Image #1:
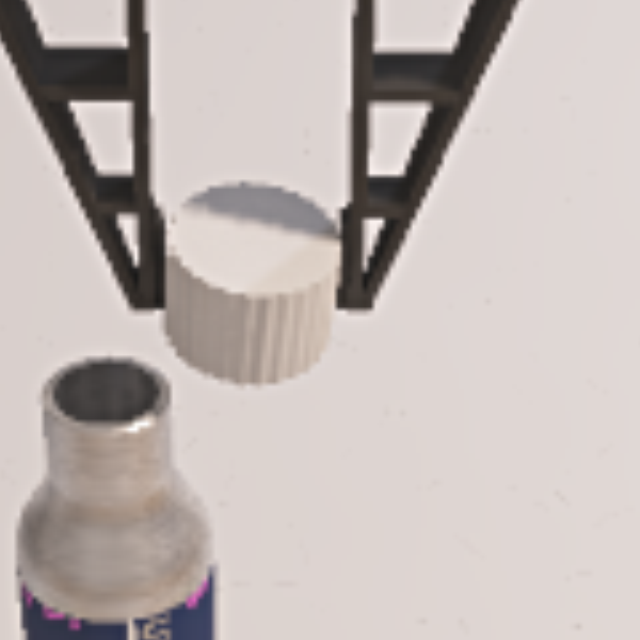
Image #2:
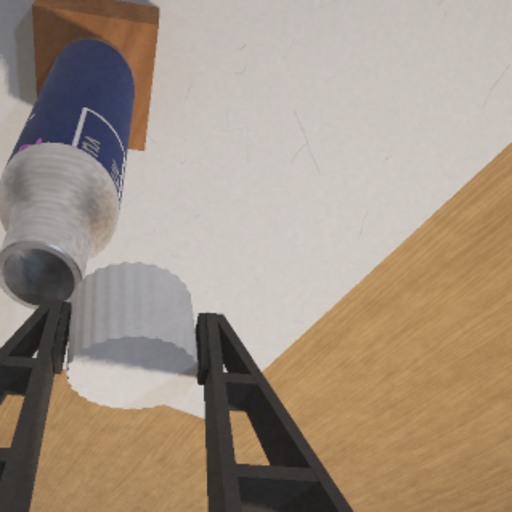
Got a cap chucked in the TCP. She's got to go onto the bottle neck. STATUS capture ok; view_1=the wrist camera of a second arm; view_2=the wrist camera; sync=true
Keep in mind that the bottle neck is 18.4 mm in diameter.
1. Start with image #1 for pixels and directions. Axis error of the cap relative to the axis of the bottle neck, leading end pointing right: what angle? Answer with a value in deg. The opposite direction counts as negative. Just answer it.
-4
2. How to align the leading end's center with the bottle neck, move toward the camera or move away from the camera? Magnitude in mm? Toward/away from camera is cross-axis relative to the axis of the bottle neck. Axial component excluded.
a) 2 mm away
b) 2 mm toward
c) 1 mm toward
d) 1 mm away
b
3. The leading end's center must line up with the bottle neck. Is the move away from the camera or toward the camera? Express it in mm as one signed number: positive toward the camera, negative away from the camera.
2
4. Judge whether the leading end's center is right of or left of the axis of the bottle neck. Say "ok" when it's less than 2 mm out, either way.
Right
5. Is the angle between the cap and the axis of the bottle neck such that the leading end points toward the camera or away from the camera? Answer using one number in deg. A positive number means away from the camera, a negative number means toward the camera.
8
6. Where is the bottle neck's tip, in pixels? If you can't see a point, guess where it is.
[106, 392]
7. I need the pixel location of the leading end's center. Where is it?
[246, 327]
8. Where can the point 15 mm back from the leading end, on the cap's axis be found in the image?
[255, 245]
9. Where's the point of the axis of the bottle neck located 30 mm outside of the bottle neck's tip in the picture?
[95, 211]
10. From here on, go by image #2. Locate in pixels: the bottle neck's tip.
[39, 279]
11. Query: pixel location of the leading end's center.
[131, 306]
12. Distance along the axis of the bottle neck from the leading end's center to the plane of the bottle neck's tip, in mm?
9 mm
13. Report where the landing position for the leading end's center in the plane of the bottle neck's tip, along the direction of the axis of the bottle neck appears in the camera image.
[134, 276]
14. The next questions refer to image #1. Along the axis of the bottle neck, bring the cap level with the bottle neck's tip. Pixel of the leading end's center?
[246, 381]
